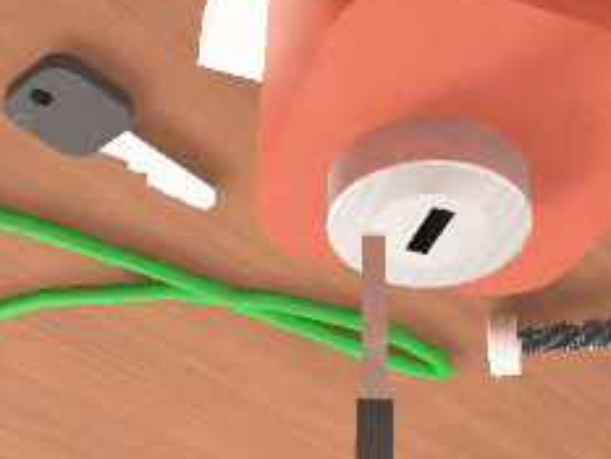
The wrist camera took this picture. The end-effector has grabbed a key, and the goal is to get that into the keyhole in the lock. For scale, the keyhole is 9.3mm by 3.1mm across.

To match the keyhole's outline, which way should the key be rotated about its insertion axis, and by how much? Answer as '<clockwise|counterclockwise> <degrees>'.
clockwise 21
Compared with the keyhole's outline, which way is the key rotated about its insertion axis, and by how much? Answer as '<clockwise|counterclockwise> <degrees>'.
counterclockwise 21
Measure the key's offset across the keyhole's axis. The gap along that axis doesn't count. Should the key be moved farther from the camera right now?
Yes
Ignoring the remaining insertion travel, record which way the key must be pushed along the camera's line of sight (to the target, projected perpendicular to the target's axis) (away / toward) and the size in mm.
Away, 4.2 mm
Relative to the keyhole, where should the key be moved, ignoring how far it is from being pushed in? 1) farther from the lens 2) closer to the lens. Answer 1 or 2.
1
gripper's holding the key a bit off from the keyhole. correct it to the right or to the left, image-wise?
to the right
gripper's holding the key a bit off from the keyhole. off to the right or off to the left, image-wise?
to the left
